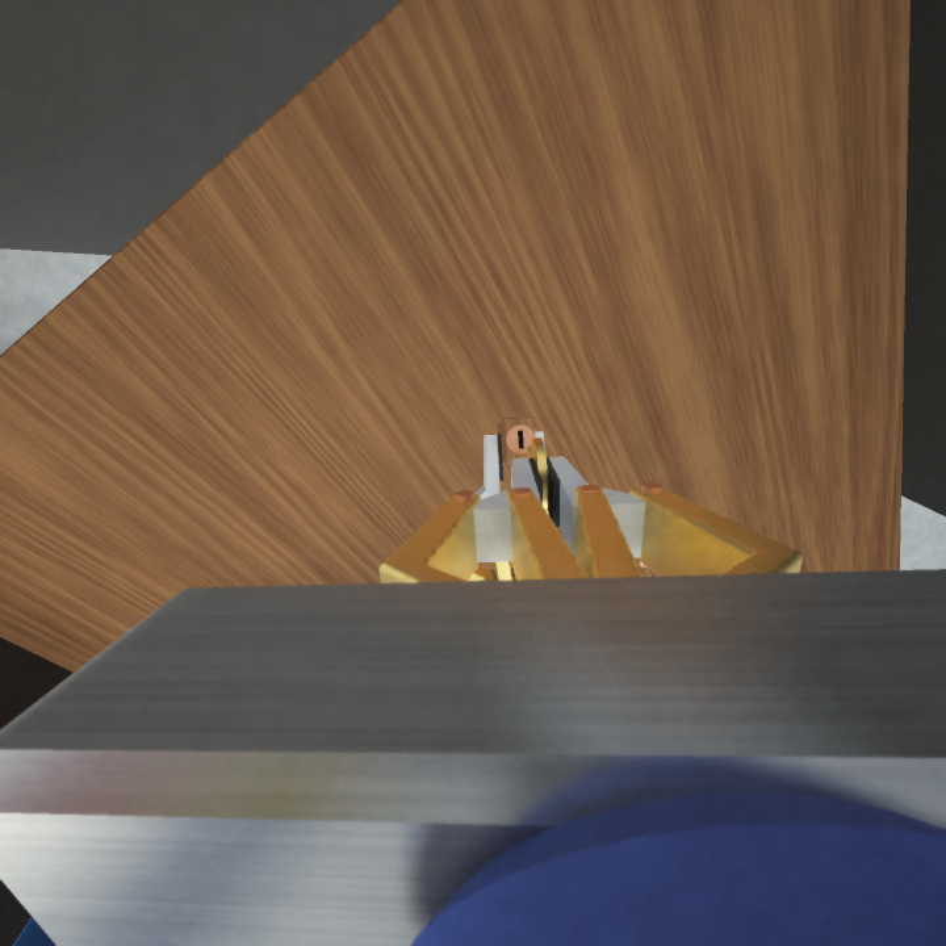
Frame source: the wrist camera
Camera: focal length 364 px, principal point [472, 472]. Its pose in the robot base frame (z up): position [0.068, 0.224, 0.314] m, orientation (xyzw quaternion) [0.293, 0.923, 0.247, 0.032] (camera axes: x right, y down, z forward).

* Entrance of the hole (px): [520, 439]
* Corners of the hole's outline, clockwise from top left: [517, 430], [522, 430], [524, 448], [518, 448]
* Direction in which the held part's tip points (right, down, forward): [0.05, -0.33, 0.94]
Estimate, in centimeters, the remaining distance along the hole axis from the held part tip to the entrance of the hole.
Can't tell exactly from nearly end-on: probably 0.30 to 2.20 cm. A side view would help.
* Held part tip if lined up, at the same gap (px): [525, 437]
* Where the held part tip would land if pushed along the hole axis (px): [523, 450]
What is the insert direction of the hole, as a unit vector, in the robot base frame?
[0.25, 0.39, -0.89]
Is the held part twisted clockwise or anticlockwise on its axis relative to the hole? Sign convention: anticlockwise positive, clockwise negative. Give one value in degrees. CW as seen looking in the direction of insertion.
0
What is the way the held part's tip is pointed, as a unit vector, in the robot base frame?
[-0.02, 0.21, -0.98]
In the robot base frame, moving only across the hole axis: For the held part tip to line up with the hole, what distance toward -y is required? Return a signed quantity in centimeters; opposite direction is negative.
+0.47
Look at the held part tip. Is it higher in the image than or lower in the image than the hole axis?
Lower
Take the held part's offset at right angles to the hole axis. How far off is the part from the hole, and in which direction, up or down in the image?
5.4 mm down
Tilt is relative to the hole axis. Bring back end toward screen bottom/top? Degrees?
Toward screen top, 18°
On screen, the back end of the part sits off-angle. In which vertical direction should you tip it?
Up
